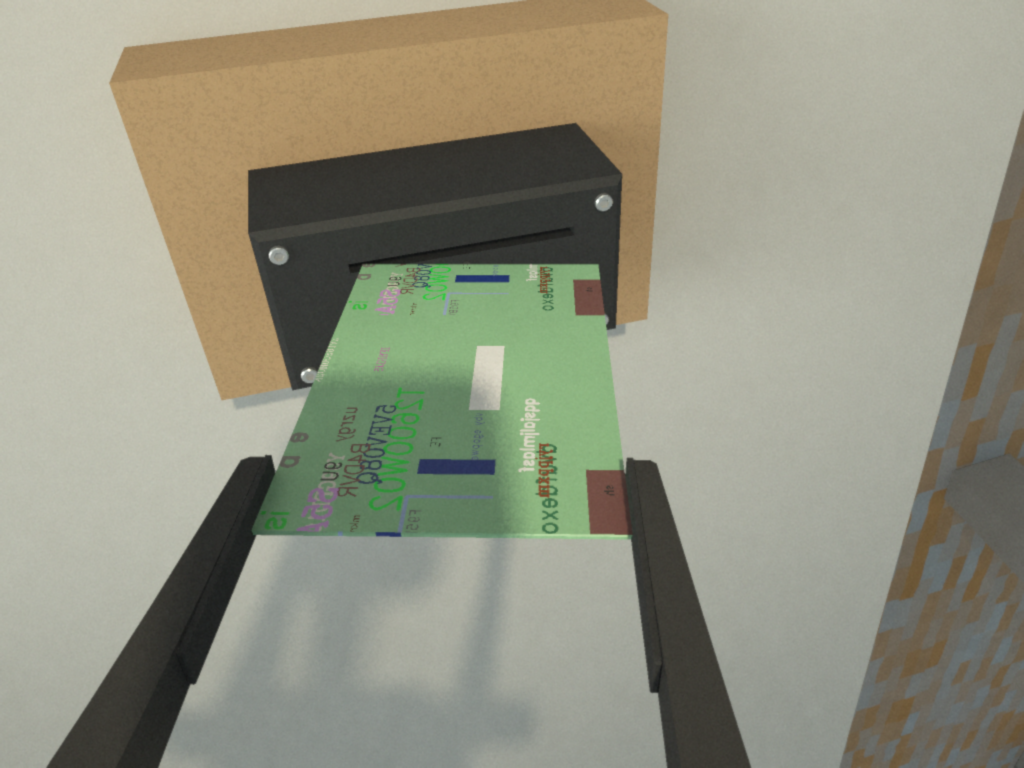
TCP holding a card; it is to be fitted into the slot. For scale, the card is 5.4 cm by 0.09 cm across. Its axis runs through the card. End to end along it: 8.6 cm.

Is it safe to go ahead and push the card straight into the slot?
Not yet. Tilt the card's tail end 14 degrees to the right and 9 degrees away from the viewer, pivoting on its tip. Twist it 2 degrees anticlockwise, as seen from its tail end. Shift the card 1.7 mm to the left and 0.9 mm away from the viewer. Then guide it straight in.
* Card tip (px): (480, 265)
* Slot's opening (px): (464, 249)
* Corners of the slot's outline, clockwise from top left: (348, 264), (574, 226), (574, 235), (350, 273)
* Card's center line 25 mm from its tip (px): (472, 320)
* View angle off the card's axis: 26 degrees
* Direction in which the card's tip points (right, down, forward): [0.03, -0.56, 0.82]
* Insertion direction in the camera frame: [-0.25, -0.59, 0.76]

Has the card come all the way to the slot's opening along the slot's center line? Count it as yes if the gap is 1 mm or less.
No
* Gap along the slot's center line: 11.1 mm
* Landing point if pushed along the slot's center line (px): (469, 243)
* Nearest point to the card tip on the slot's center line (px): (474, 271)
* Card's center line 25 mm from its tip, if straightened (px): (507, 324)
